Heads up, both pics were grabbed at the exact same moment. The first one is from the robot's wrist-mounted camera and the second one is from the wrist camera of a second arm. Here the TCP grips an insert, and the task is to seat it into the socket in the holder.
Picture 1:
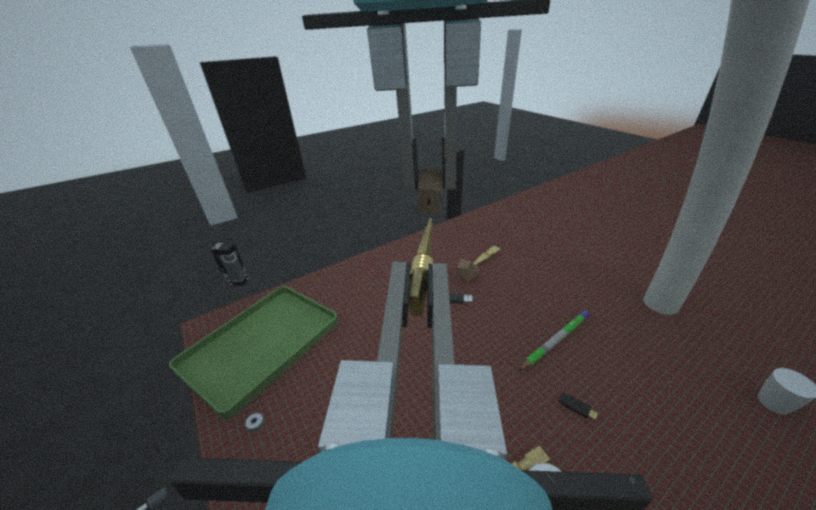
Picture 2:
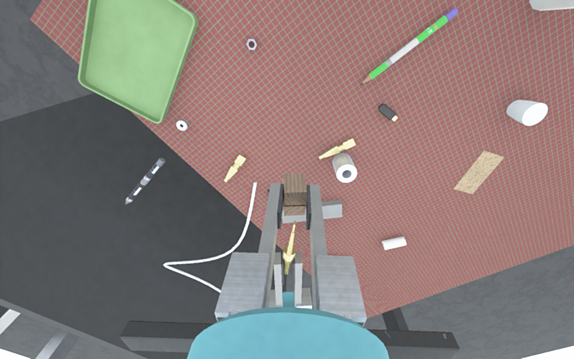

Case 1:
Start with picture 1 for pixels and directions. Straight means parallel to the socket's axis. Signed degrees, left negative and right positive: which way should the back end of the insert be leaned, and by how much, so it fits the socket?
+5°
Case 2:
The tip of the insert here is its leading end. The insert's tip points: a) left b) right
b
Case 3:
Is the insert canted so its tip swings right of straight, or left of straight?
Right
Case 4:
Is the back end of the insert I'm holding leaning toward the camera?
Yes.
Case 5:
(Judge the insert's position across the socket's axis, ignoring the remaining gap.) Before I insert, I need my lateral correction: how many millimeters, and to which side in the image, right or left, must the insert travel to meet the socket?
2 mm, left
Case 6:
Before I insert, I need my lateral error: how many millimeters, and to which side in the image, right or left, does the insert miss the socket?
2 mm, right
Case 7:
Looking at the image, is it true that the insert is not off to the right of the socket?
No
